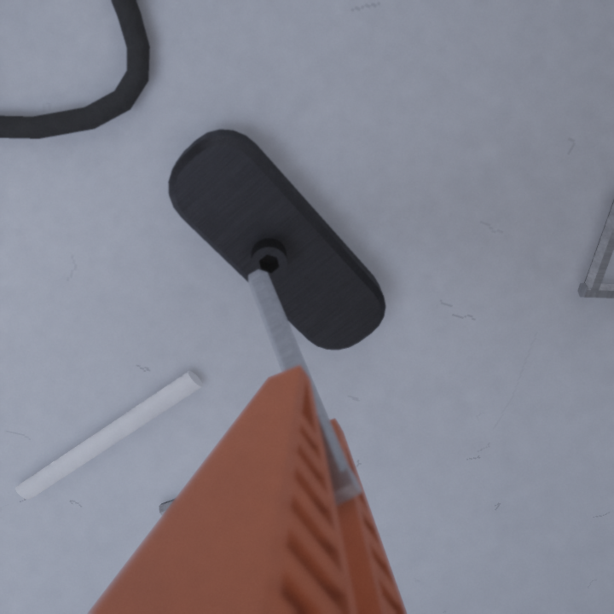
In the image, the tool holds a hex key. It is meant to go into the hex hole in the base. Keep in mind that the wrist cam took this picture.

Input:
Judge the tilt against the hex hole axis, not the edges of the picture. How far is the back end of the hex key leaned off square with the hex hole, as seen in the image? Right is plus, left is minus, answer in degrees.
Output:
15°

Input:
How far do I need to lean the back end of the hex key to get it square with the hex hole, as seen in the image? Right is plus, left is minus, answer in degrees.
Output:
-15°

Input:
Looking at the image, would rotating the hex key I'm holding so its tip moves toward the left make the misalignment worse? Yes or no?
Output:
Yes

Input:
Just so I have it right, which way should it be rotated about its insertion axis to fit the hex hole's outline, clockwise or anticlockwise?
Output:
Anticlockwise

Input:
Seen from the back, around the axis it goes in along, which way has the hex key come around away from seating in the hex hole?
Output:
Clockwise

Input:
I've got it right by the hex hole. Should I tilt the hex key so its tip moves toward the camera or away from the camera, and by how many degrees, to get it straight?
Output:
Tip away from the camera, 16°

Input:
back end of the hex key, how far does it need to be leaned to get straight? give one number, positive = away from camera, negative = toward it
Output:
-16°

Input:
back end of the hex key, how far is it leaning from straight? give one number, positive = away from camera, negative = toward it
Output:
+16°

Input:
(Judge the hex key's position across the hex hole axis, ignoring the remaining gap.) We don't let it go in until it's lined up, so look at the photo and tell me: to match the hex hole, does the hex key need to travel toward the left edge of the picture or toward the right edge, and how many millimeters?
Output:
Toward the right edge, 3.0 mm

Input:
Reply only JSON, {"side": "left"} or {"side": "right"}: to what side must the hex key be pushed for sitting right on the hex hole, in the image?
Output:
{"side": "right"}

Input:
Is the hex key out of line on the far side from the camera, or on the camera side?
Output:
On the camera side, 5.6 mm.
